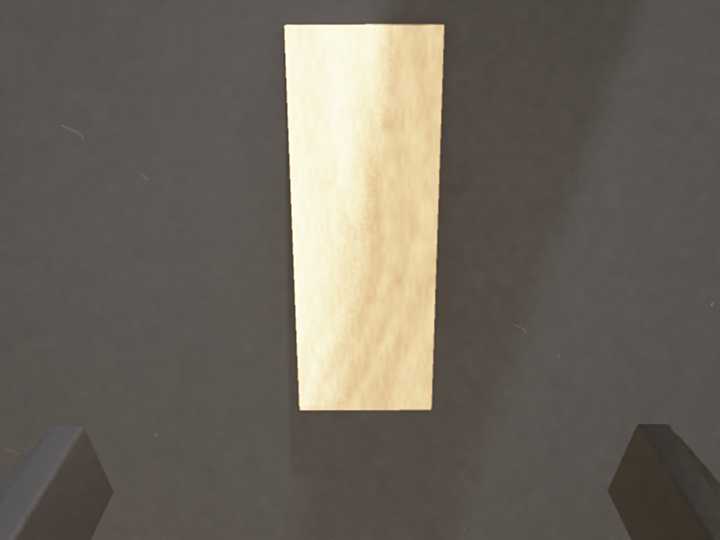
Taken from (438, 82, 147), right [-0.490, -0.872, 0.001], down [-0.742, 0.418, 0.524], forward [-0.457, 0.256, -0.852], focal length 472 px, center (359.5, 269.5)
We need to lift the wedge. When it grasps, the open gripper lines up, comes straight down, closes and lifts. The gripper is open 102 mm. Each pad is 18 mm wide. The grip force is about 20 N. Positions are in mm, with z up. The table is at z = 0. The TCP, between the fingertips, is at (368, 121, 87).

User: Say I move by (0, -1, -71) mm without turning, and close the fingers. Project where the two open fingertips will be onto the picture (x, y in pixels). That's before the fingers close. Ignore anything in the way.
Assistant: (206, 269) and (521, 268)

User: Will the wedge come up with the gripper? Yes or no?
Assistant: Yes

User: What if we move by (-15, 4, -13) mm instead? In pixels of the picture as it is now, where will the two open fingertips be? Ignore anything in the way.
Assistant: (161, 450) and (592, 449)

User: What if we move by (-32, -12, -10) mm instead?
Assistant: (256, 480) and (682, 479)
